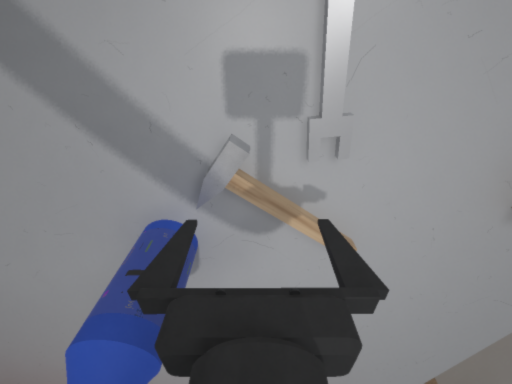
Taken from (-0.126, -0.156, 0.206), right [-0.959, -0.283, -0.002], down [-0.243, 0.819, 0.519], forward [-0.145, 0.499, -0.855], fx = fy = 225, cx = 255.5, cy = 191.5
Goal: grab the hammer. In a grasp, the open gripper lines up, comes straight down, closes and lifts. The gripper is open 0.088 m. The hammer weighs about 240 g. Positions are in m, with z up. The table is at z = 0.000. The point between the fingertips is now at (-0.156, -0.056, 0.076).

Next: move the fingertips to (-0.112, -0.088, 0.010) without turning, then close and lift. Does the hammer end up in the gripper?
No

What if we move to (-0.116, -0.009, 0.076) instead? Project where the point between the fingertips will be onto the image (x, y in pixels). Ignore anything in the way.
(193, 253)

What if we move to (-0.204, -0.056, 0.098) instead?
(325, 257)

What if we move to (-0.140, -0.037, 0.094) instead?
(227, 252)

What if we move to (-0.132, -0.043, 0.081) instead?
(220, 231)

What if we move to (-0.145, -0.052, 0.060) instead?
(242, 209)

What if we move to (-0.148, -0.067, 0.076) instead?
(250, 206)

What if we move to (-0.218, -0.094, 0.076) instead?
(359, 199)

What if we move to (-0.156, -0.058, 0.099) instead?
(258, 241)
